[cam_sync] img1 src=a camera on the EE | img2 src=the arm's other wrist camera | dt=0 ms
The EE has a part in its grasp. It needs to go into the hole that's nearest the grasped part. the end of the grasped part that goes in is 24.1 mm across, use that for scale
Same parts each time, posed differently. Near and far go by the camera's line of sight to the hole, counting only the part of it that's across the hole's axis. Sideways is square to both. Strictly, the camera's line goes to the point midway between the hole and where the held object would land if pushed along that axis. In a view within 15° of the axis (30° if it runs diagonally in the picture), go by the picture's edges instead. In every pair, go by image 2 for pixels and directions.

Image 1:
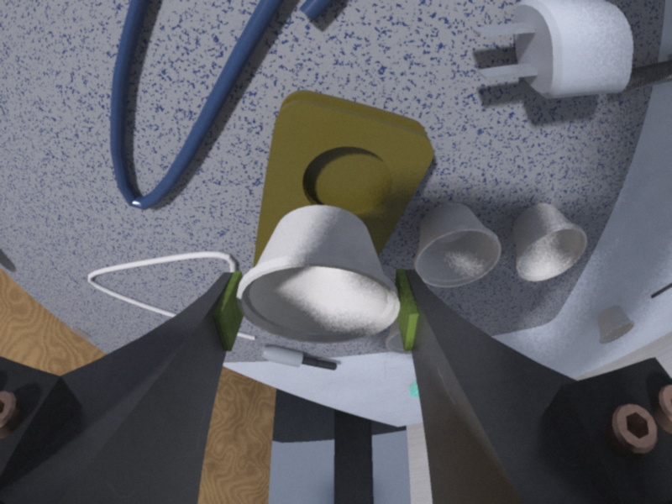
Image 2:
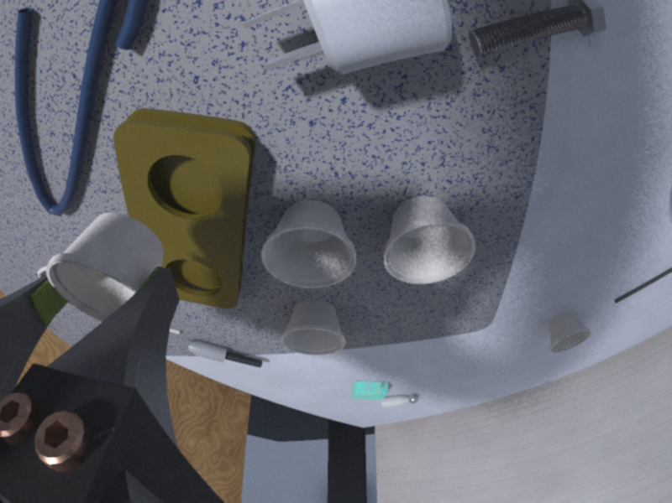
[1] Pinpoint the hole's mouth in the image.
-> [183, 189]
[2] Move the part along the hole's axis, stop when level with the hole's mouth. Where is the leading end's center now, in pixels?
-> [162, 180]

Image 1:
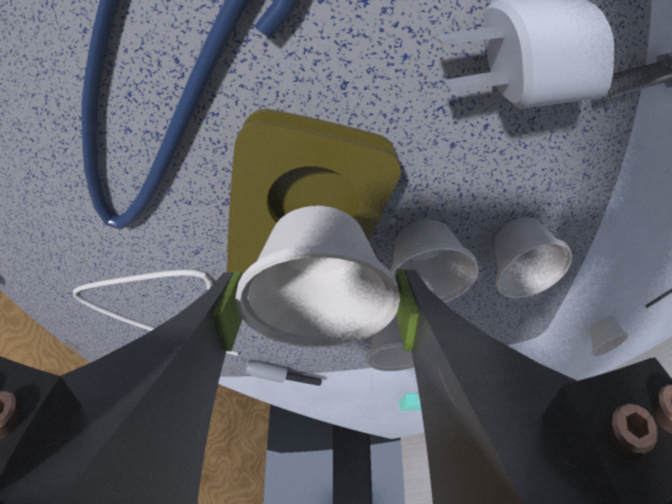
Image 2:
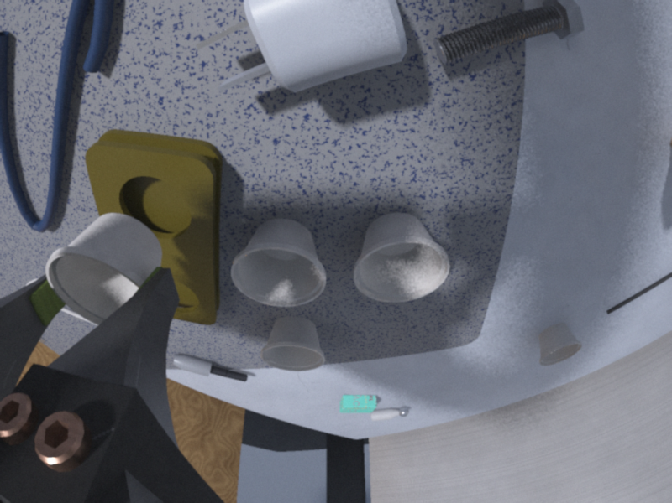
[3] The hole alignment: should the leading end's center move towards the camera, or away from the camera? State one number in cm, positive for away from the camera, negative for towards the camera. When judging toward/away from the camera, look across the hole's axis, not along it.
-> +0.63
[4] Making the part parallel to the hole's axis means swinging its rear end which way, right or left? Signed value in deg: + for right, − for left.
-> -0.8
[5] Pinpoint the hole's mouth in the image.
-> [153, 209]
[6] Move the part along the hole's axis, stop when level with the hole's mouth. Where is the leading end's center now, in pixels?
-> [154, 195]

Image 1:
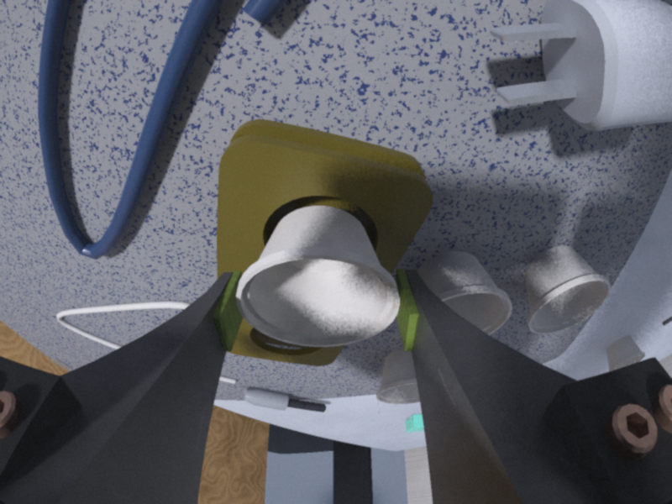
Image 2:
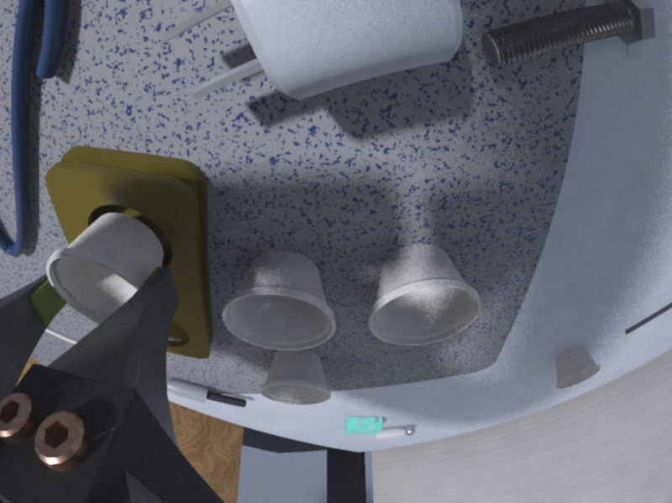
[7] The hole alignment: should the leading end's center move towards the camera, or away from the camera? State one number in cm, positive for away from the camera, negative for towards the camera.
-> 0.00
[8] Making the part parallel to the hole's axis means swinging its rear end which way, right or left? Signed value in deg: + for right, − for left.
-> 0.0
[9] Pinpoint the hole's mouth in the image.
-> [128, 242]
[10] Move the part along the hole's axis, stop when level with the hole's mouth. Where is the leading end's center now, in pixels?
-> [128, 242]
